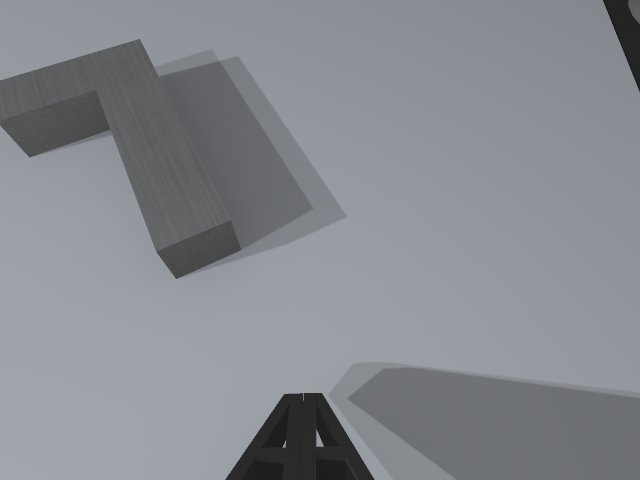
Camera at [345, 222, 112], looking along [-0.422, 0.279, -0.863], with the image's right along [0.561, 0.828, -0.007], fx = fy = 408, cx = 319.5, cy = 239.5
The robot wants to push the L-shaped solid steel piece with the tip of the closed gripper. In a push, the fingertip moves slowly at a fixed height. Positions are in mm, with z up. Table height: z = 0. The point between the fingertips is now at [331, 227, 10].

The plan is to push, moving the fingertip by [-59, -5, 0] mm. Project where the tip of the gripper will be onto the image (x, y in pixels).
[178, 235]

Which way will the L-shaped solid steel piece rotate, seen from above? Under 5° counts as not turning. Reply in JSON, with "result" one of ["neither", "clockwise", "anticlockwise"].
{"result": "neither"}

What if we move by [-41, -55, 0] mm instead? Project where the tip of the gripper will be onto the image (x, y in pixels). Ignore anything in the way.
[18, 391]

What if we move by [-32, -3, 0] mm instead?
[227, 303]
